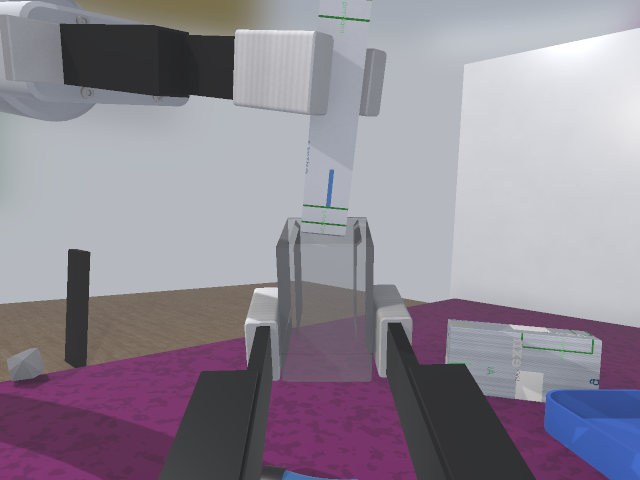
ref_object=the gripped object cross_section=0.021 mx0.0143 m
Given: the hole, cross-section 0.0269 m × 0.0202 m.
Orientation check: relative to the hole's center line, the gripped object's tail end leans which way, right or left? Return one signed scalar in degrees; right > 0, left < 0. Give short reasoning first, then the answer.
Leading end at (323, 226)
50 mm back along its center line: (338, 70)
If it were straight, that would be at (320, 70)
The difference has a component of 17.7 px right
At about 3.24 px/mm, that's 17.7 / 3.24 = 5.5 mm
Its tail end leans asin(5.5 / 50) = 6° that way, so its leading end points left
Answer: +6
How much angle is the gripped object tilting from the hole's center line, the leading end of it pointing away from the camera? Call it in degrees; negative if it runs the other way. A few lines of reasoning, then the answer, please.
If it were straight, the gripped object would be seen about 75° from end-on
It's seen about 74° from end-on
Its tail end leans 75 - 74 = 1° closer to the camera, so its leading end points farther from the camera
Answer: +1
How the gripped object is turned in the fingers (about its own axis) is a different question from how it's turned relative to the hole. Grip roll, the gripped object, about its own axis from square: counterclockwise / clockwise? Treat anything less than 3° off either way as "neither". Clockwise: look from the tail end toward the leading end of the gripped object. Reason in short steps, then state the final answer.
Across its leading end, its midline runs from (304, 224) to (342, 228)
Square in the fingers, that would run from (307, 221) to (339, 230)
So it's rolled about 31° counterclockwise
Answer: Counterclockwise
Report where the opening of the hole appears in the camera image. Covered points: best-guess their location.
(325, 230)
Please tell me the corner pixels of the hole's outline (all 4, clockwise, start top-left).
(299, 220), (353, 220), (356, 241), (293, 242)
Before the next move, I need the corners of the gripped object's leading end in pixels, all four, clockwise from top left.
(305, 216), (341, 220), (343, 236), (302, 232)
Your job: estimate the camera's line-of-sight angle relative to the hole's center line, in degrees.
74
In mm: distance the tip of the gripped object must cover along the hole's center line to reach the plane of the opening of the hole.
2.0 mm
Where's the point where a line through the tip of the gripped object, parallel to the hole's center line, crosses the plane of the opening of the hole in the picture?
(323, 231)
